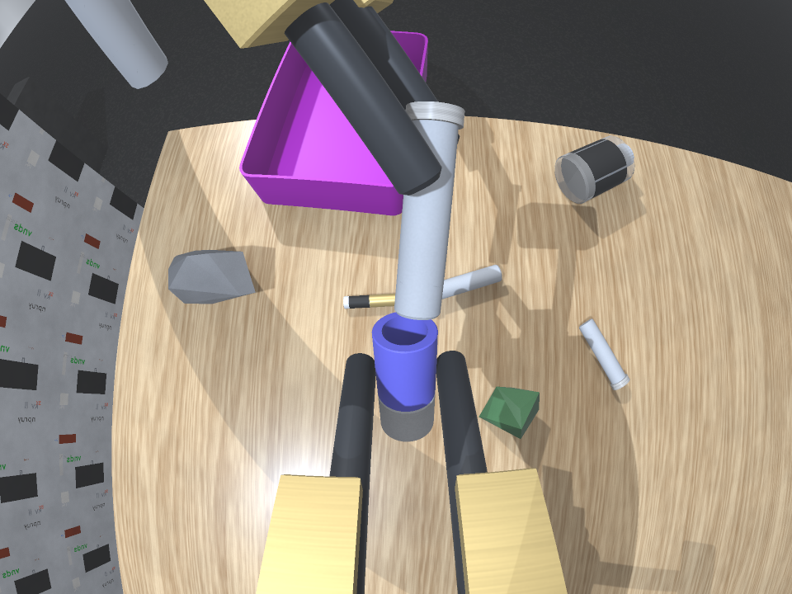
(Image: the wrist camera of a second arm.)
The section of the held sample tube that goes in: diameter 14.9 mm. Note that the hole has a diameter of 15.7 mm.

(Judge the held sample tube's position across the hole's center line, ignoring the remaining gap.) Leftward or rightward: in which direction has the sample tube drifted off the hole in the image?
Rightward

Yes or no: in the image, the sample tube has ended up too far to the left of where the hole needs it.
No

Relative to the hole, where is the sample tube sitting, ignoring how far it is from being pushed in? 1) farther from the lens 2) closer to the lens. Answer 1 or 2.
2

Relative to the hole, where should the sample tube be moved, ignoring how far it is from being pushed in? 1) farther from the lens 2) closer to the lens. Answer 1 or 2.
1

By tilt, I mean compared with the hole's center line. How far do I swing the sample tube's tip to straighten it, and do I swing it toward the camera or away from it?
19°, away from the camera

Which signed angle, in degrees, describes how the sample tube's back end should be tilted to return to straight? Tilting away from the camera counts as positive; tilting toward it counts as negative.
-19°

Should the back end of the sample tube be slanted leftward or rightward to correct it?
It should be slanted leftward.

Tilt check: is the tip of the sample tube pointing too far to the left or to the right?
left

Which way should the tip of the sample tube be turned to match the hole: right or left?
Right
